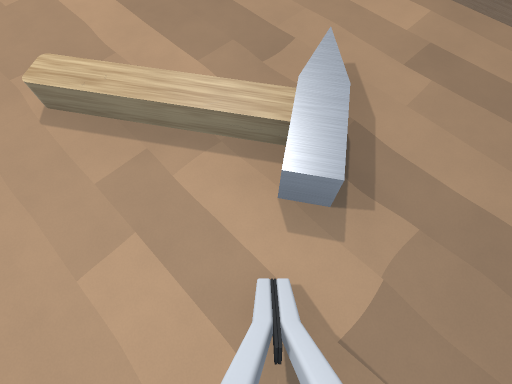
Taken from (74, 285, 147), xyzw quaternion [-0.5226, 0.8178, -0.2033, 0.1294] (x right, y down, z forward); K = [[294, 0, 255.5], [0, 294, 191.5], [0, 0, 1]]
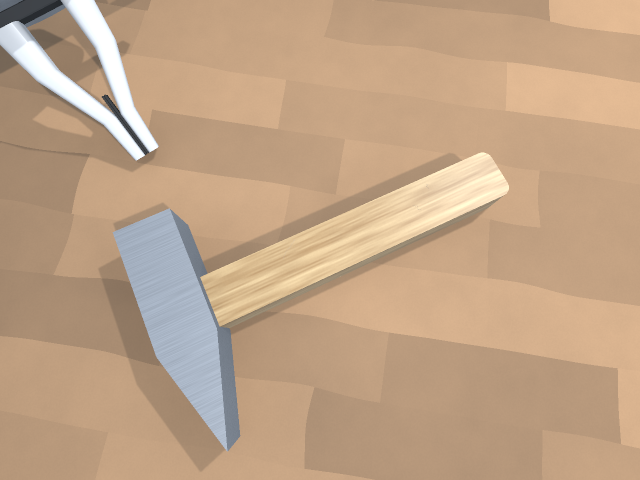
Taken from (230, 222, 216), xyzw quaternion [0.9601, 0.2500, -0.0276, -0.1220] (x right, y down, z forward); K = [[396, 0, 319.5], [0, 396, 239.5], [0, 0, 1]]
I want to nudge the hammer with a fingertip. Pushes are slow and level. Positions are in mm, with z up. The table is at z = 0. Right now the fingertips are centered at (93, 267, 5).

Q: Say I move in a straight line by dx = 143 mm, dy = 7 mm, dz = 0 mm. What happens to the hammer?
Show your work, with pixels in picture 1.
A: The push goes from (273, 286) to (167, 89).
In picture 1, it goes mostly up.
The center of mass is at (302, 119). Projected to the push's height, it's at (300, 129).
The push's line passes left of the center of mass.
Pushing up, left of the center of mass, turns it clockwise.
Answer: It slides, and turns clockwise by about 15° (seen from above).
